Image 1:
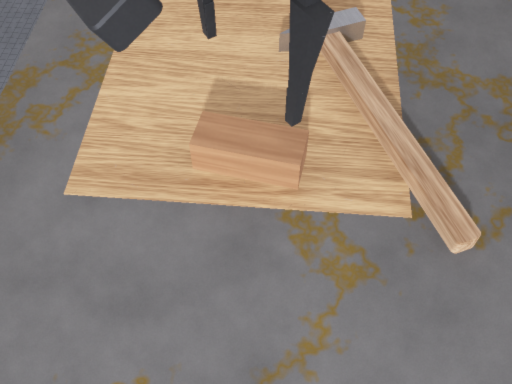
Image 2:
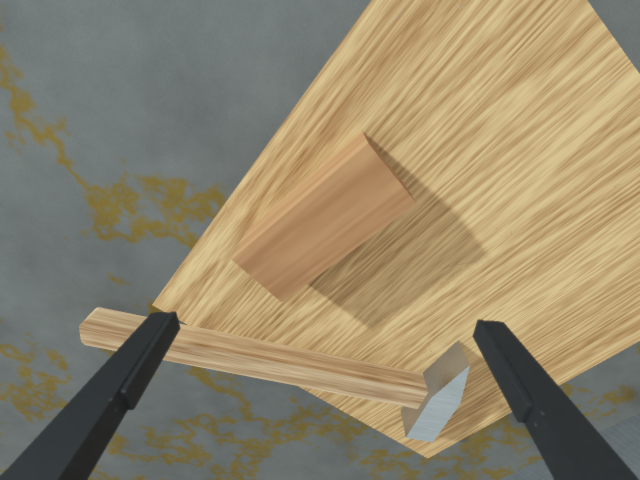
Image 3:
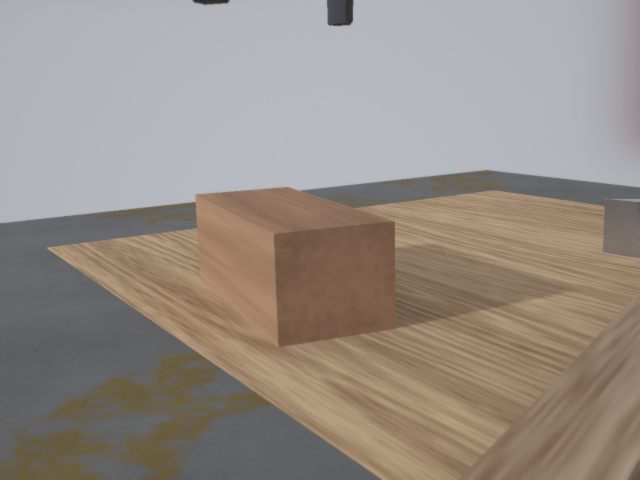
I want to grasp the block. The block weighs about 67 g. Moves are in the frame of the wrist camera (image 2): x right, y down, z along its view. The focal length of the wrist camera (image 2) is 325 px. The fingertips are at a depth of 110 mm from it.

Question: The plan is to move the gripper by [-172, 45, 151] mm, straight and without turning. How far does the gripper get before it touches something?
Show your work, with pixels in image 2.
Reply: Path of the gripper's tip: [325, 323] to [108, 331]
Height above the table: 95 mm to -12 mm
After 188 mm, a finger hits the hammer at [195, 345].
Answer: About 188 mm

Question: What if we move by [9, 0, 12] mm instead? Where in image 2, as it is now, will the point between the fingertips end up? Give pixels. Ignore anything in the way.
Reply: [348, 315]

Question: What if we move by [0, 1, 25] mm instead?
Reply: [324, 310]

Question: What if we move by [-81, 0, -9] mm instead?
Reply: [66, 330]

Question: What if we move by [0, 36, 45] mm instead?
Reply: [323, 375]

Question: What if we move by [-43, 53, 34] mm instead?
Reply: [227, 423]

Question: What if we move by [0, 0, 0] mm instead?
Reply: [324, 323]

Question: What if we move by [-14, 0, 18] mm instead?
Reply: [288, 311]
